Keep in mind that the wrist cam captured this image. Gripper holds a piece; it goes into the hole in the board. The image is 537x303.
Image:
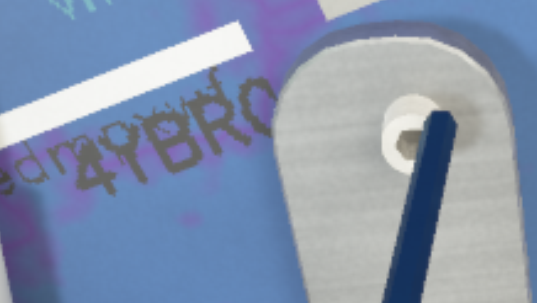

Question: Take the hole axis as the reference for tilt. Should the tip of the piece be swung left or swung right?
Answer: It should be swung left.
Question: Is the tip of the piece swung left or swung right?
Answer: It's swung right.
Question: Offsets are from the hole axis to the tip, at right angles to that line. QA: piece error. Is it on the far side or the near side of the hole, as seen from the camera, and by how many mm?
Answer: Near side, 4.8 mm
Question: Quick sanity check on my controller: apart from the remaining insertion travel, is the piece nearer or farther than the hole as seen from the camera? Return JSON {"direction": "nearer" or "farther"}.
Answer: {"direction": "nearer"}
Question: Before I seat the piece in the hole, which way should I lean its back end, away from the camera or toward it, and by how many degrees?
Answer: Toward the camera, by 11 degrees.
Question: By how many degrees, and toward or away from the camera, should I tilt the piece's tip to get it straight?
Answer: 11 degrees, away from the camera.
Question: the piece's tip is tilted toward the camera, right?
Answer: yes
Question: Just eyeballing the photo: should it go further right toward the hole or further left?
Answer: It should go further left.
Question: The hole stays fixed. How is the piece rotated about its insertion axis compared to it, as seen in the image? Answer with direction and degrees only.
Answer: clockwise 10 degrees
